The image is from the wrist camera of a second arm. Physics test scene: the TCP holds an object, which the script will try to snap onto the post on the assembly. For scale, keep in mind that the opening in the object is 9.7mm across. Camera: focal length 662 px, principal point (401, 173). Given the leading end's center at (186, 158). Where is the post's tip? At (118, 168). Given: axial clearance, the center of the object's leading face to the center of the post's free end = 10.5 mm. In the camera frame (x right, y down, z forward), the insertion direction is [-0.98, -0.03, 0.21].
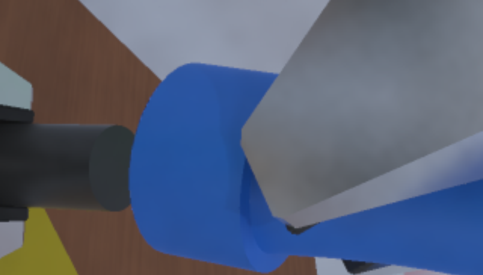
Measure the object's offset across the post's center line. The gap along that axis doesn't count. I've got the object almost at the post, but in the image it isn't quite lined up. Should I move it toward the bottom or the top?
bottom
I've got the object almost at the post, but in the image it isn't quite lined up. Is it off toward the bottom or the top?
top
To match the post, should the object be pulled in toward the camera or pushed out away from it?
Pushed out
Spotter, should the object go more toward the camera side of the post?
No
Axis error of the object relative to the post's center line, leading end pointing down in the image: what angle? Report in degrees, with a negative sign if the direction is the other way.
-7
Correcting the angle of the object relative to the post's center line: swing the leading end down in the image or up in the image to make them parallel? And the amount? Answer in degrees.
down, 7°
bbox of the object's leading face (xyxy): [127, 62, 231, 252]
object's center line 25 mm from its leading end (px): (431, 199)
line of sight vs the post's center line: 54°
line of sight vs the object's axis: 61°
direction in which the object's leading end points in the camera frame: [-0.97, -0.16, 0.20]
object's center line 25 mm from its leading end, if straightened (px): (434, 165)
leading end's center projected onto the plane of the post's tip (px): (93, 155)
